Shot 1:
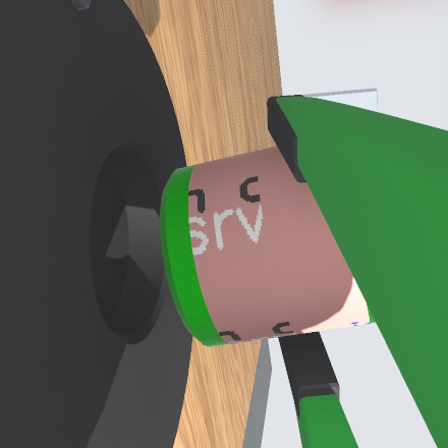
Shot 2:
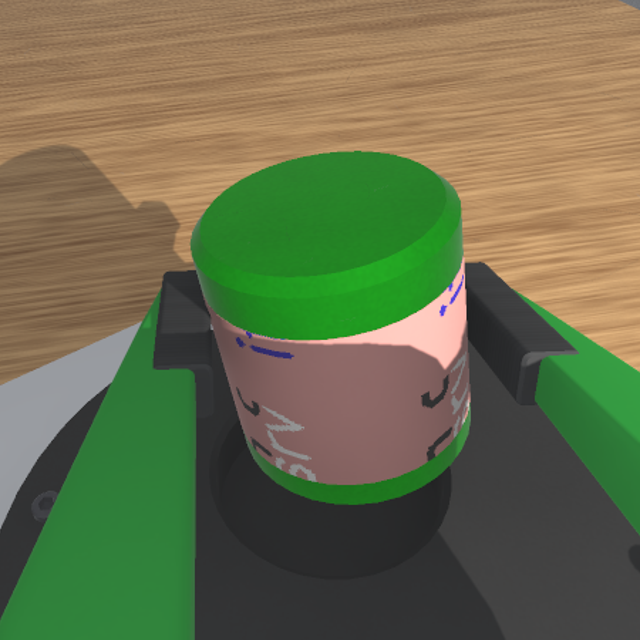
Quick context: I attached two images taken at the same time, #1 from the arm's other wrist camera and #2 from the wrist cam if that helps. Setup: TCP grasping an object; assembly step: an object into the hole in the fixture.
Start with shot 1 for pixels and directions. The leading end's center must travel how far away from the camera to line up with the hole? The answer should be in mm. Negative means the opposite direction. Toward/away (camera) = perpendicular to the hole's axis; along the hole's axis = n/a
-3
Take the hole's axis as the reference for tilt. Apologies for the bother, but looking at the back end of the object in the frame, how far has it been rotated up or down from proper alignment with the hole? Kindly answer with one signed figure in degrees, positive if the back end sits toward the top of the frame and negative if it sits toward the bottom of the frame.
+9°
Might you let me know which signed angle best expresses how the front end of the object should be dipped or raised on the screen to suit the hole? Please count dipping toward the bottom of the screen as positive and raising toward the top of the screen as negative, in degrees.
-9°
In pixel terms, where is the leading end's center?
(190, 256)
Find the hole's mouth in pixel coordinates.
(137, 240)
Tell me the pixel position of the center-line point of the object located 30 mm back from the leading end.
(317, 232)
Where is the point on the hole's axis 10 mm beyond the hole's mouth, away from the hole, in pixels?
(178, 238)
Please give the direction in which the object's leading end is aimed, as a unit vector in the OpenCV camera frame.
[-0.96, 0.20, 0.21]
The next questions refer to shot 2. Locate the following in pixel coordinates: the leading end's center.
(354, 417)
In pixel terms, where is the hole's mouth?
(327, 463)
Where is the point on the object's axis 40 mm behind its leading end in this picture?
(324, 239)
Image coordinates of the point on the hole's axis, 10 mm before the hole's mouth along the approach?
(328, 430)
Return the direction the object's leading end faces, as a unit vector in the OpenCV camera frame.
[0.21, 0.83, 0.52]
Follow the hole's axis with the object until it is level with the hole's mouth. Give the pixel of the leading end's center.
(352, 457)
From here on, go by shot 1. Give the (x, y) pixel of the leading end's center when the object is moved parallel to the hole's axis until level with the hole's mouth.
(143, 257)
